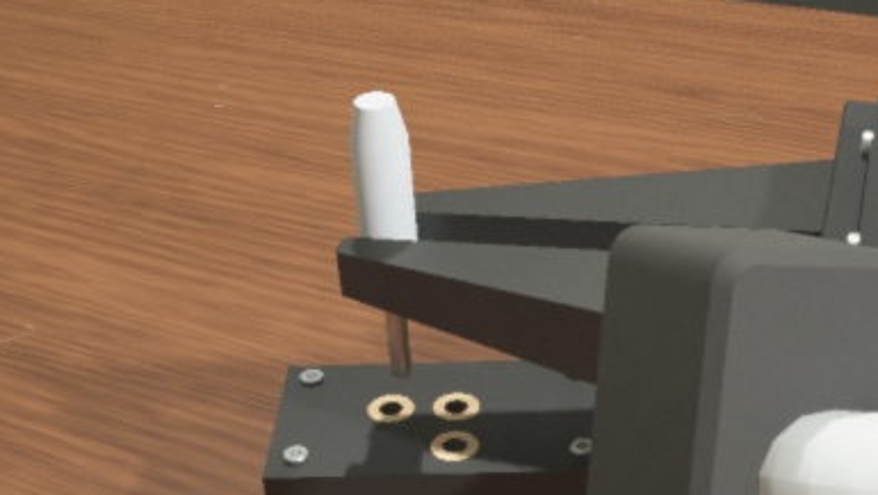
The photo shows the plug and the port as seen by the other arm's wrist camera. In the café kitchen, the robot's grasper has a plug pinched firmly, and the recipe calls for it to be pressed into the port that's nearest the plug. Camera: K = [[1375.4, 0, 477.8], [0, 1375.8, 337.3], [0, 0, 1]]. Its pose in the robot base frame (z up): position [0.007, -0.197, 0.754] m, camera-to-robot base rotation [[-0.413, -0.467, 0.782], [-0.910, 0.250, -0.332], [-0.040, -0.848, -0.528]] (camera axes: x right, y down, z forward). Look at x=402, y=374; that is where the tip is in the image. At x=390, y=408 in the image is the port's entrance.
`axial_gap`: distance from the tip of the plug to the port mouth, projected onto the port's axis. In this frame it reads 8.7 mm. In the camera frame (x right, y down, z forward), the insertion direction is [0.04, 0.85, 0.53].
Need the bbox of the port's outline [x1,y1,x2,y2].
[378, 401, 403, 415]
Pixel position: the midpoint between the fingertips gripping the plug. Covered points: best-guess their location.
x=353, y=243
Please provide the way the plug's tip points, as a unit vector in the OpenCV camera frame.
[0.05, 0.83, 0.56]
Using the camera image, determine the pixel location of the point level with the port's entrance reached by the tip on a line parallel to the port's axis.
x=405, y=412
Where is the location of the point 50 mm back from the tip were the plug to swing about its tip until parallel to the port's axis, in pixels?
x=381, y=126
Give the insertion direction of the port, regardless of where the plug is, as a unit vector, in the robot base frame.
[0.00, 0.00, -1.00]
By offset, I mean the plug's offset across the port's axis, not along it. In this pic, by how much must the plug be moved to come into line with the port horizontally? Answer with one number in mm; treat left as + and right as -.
+2.6 mm
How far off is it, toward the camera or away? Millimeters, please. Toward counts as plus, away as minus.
+1.9 mm
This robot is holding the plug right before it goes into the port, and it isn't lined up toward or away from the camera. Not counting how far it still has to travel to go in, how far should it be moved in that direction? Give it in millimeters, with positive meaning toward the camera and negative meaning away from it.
-1.9 mm
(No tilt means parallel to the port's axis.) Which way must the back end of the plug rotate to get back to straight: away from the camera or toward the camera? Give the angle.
Away from the camera, 2°
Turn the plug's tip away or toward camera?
toward
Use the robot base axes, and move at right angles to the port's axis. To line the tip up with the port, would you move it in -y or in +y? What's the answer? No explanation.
+y
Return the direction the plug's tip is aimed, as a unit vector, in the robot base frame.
[0.03, -0.02, -1.00]
